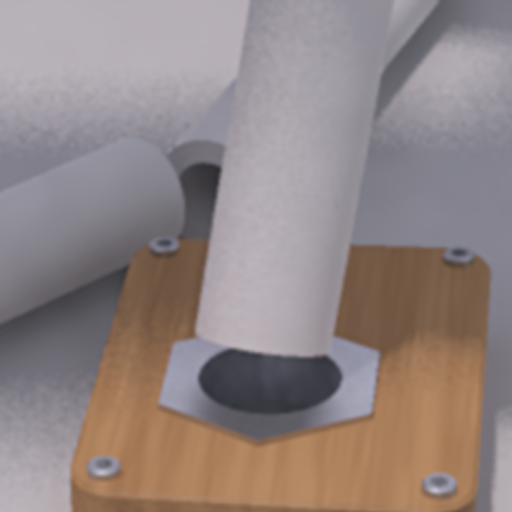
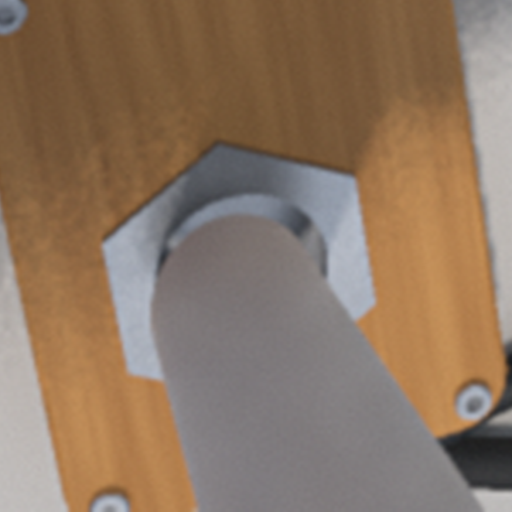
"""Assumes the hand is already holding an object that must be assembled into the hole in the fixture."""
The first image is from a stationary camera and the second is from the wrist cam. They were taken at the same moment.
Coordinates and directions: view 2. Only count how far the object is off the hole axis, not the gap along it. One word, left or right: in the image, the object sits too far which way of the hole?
left
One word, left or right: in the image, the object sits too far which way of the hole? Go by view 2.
left
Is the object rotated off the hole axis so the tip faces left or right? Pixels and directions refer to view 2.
left
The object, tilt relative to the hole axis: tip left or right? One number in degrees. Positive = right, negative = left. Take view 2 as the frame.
-6
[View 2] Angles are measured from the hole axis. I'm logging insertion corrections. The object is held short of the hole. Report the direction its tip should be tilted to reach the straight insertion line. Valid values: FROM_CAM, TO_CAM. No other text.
TO_CAM
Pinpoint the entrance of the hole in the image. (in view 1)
[269, 377]
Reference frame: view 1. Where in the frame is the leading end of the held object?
[262, 341]
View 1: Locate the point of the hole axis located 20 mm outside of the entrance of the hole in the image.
[273, 263]
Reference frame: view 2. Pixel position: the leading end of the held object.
[235, 305]
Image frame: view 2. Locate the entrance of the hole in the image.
[242, 275]
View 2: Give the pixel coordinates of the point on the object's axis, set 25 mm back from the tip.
[268, 378]
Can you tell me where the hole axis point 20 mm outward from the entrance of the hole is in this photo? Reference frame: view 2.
[260, 393]
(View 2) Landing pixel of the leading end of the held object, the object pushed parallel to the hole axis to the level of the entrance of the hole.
[230, 273]
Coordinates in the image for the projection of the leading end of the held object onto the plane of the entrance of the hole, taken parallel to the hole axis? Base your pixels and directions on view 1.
[261, 374]
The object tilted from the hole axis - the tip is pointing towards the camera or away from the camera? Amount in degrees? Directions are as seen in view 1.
20° towards
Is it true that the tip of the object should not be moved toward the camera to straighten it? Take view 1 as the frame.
Yes
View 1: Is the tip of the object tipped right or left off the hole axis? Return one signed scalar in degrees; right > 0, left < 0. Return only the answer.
-8
